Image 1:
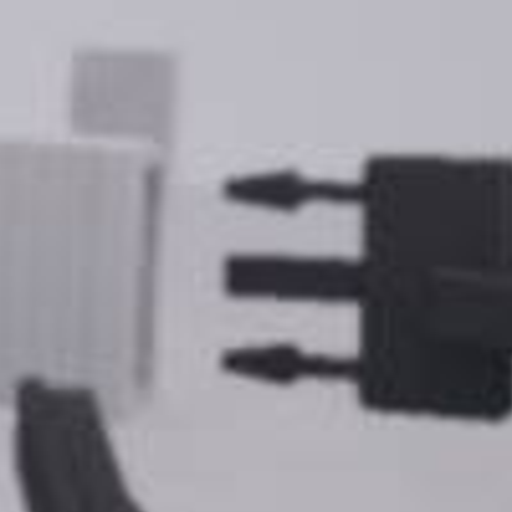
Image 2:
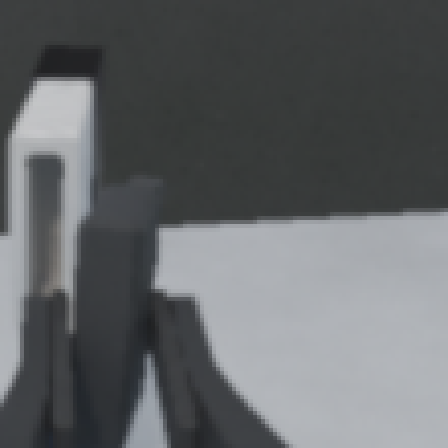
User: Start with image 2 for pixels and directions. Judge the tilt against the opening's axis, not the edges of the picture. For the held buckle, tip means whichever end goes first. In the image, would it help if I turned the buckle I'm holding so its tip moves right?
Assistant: No
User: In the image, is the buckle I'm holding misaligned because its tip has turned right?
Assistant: Yes
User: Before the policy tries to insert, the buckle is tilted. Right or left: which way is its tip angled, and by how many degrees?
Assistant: Right, 8 degrees
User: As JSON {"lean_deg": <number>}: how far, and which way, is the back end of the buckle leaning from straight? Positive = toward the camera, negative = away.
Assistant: {"lean_deg": 3}
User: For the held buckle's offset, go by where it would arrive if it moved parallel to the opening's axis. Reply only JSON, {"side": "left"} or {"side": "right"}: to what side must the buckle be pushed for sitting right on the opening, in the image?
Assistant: {"side": "left"}
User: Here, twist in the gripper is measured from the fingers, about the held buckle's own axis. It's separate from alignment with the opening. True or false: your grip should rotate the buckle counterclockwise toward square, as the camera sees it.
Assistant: True
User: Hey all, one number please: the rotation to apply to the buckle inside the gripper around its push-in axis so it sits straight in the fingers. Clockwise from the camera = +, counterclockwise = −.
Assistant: -3°
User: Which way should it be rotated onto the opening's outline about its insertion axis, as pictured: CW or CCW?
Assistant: CCW
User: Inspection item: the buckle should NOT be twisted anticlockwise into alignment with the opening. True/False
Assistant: False
